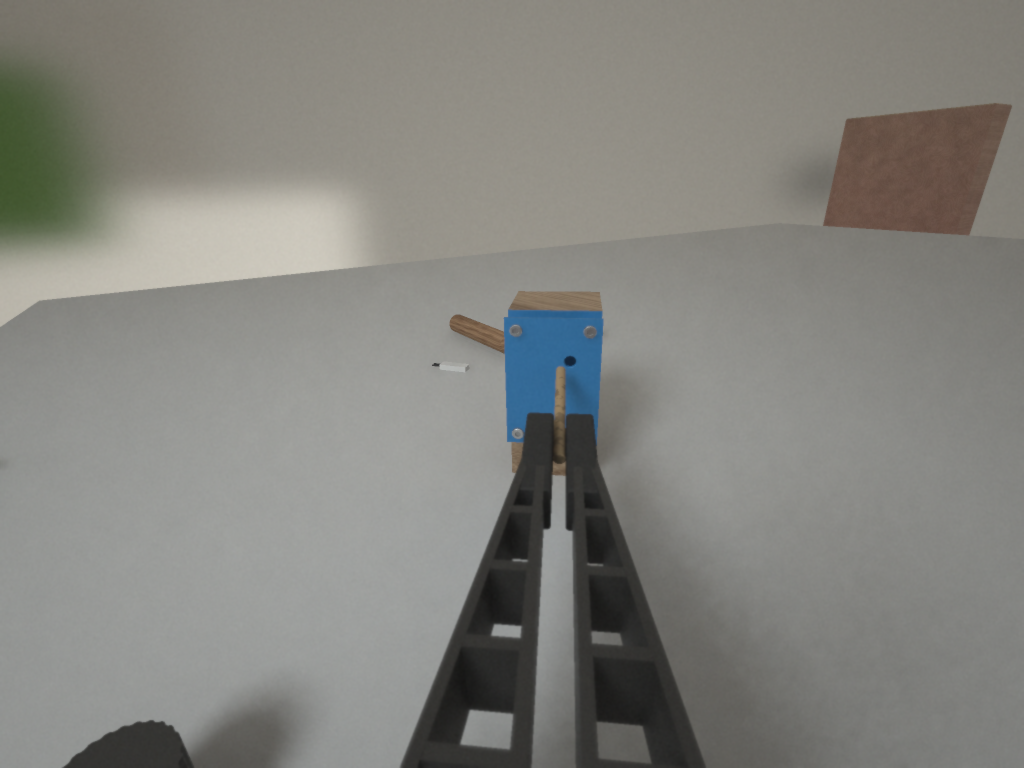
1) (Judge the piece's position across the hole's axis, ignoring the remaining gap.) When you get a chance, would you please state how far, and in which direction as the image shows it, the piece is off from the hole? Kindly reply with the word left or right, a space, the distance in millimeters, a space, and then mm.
left 3.8 mm
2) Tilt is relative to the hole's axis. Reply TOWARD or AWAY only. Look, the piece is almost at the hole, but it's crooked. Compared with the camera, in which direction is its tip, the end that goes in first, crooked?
TOWARD
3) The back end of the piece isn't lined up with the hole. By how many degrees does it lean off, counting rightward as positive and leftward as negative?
+2°
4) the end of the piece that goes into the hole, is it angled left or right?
left
